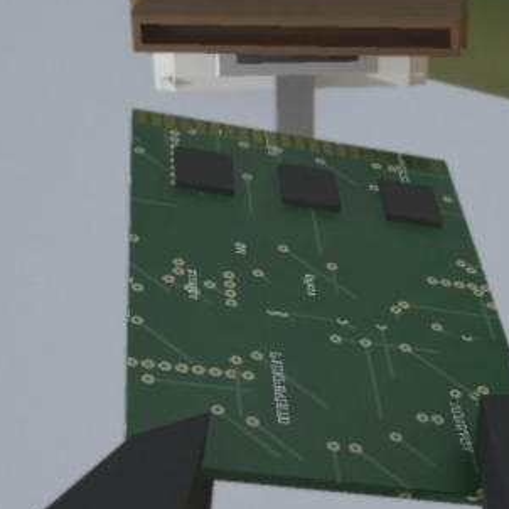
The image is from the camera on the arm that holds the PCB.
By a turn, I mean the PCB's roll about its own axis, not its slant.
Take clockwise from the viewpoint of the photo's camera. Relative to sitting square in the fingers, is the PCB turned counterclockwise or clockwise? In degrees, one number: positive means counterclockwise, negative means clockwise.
-14

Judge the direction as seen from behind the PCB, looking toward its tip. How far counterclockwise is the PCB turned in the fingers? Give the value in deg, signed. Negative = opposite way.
-14
